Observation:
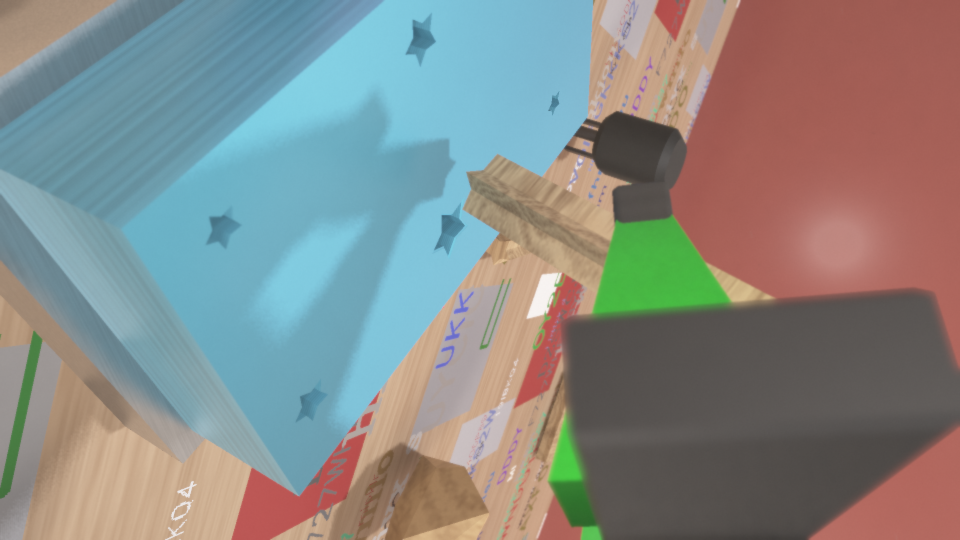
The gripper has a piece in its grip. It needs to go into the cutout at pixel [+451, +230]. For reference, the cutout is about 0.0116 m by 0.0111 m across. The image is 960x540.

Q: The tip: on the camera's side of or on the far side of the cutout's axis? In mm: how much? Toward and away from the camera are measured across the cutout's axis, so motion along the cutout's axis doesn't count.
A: Camera's side, 11 mm
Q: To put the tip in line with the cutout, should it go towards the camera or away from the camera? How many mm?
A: Away, 11 mm
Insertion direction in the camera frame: [-0.85, -0.36, 0.38]
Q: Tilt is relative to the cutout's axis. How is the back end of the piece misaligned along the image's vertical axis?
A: Tilted down
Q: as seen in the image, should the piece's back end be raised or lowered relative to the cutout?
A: it should be raised.
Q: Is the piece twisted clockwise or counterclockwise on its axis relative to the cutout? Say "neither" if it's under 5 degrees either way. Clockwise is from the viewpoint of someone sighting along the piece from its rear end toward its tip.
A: Counterclockwise
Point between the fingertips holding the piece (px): (640, 231)
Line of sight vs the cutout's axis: 65 degrees
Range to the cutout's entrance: 14.3 cm
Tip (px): (485, 185)
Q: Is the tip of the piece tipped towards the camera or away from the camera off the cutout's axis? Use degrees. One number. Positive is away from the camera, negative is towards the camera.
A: 19
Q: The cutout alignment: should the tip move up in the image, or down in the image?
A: Down
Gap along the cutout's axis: 8 mm
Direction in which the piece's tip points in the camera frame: [-0.62, -0.45, 0.64]
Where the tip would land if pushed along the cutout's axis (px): (445, 171)
